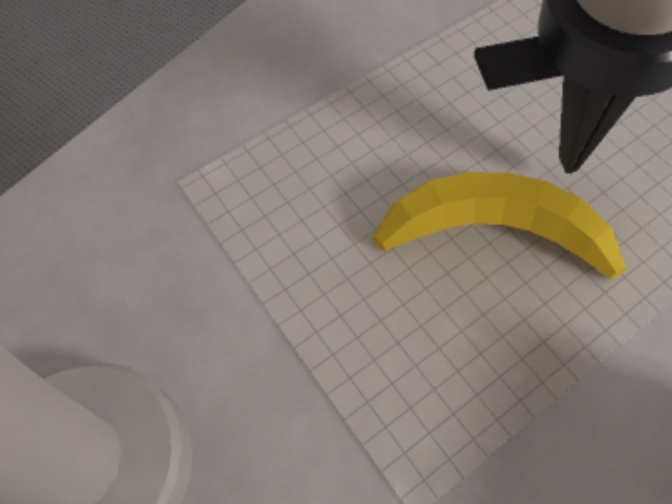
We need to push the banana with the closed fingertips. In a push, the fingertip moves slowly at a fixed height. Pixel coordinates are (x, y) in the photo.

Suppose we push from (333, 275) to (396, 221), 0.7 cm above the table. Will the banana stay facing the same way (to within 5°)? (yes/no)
no
